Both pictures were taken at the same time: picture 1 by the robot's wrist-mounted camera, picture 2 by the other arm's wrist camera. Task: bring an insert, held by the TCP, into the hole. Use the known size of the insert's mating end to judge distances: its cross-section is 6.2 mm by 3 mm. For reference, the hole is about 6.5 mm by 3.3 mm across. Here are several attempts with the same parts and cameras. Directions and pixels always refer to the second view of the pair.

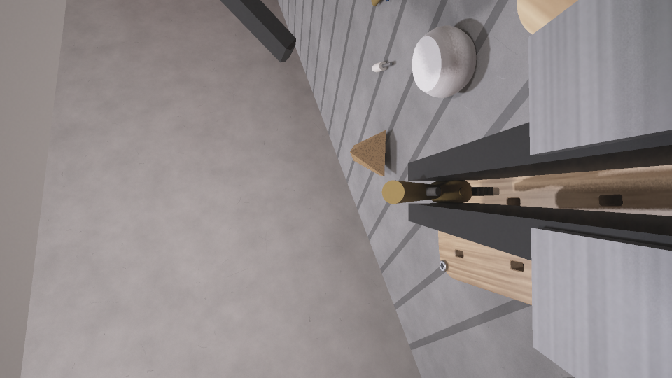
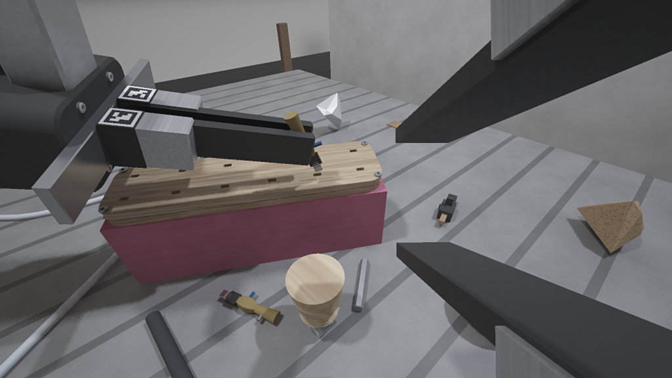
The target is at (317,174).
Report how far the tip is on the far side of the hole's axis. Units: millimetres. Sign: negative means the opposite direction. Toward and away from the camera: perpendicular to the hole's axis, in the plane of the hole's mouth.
-4.1
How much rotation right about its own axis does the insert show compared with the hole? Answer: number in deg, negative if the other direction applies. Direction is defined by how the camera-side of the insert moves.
-1

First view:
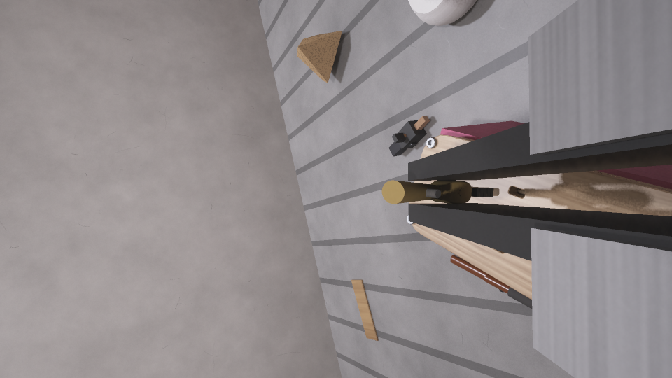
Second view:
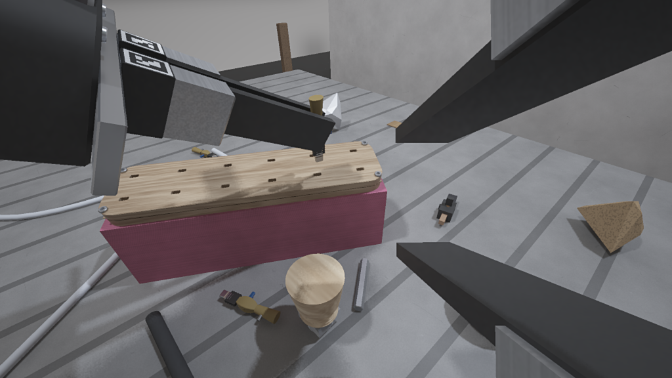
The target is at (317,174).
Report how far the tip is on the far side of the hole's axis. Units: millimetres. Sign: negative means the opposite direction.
0.7
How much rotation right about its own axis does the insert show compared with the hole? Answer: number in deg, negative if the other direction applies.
15

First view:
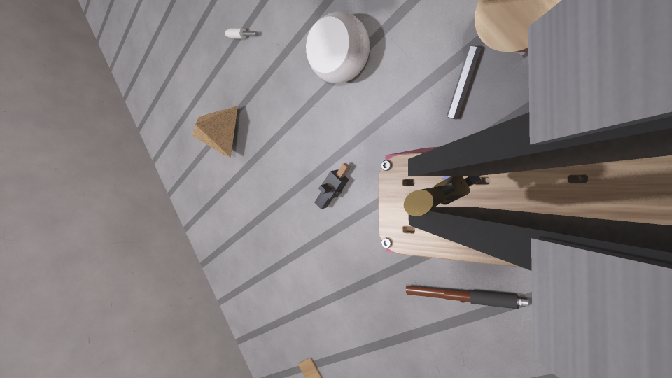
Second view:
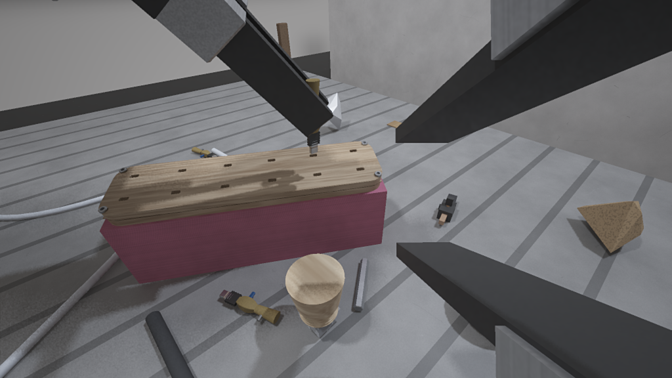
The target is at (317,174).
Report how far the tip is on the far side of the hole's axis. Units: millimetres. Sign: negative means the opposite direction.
0.4
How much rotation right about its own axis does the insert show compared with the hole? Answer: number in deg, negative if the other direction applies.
27

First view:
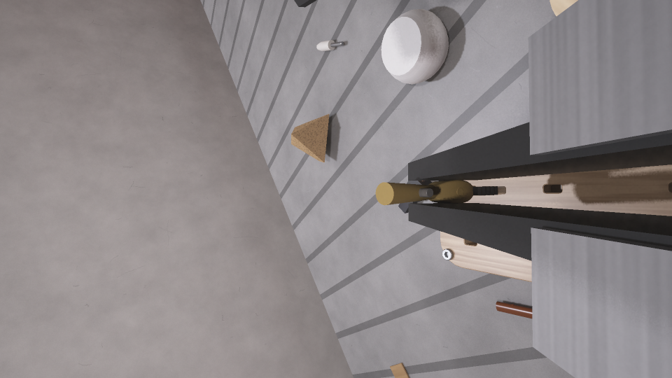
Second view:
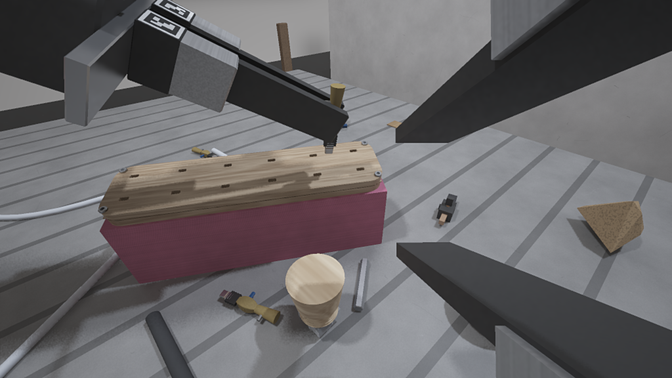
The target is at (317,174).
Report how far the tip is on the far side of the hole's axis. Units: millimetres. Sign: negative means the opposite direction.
1.8
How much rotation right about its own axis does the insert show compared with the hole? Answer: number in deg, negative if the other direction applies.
0

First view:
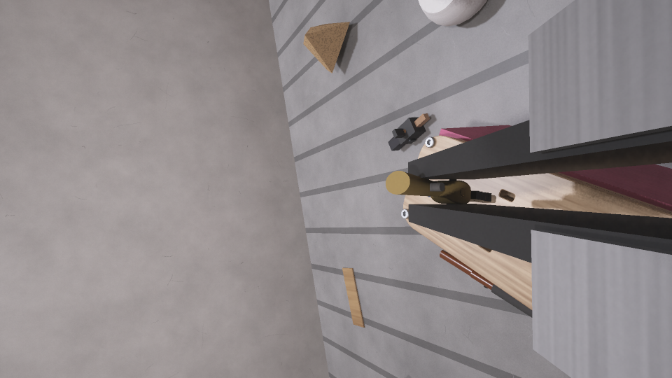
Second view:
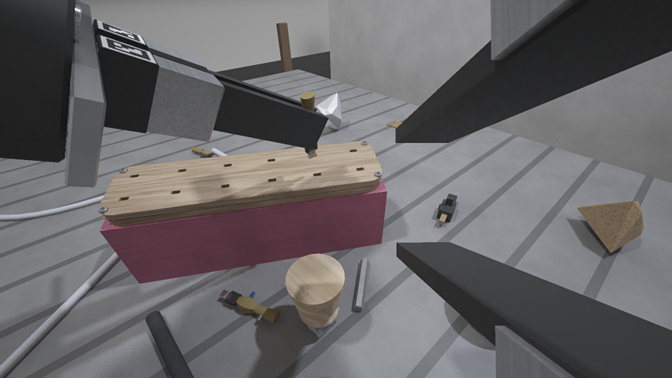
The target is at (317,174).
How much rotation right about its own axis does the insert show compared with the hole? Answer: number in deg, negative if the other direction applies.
23

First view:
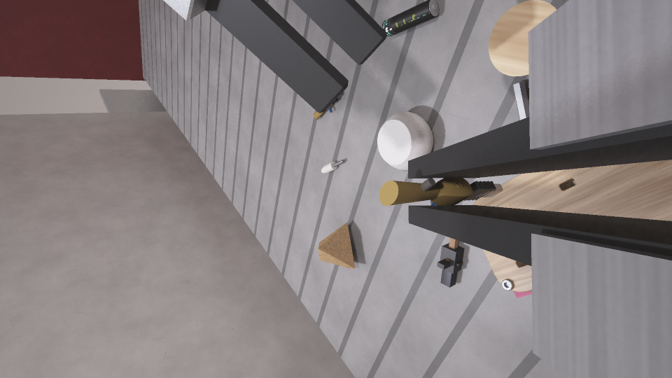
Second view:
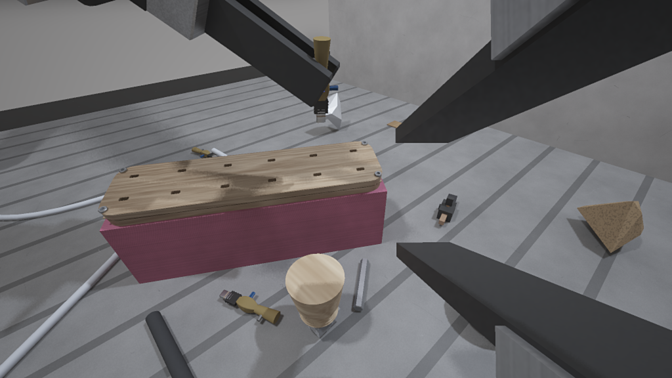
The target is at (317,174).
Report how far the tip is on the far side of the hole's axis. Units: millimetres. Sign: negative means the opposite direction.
0.7
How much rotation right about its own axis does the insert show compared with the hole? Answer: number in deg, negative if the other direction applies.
0
